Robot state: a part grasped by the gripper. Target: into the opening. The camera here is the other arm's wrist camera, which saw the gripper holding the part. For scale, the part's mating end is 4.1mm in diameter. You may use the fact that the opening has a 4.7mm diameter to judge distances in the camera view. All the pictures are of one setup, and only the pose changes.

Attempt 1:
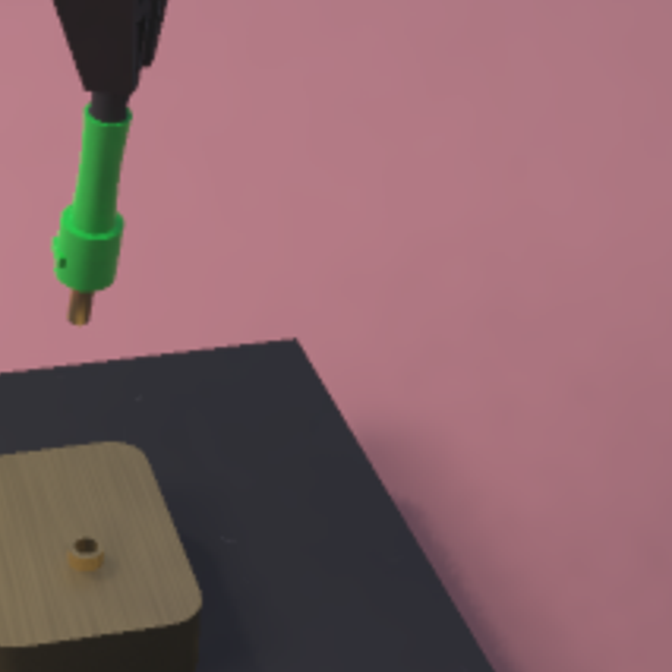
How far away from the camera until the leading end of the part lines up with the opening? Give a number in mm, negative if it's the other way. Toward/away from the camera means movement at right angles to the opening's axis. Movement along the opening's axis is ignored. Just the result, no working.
-0.4
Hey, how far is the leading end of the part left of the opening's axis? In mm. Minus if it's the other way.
+1.2
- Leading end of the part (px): [78, 318]

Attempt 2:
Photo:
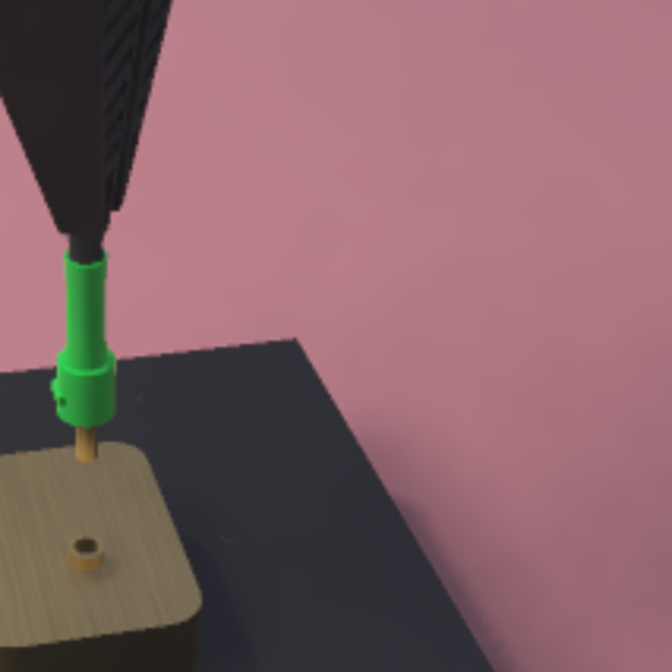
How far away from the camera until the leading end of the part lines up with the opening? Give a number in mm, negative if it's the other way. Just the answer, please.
+0.1
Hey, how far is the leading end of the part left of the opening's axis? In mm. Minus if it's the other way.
-0.2
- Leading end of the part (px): [86, 456]
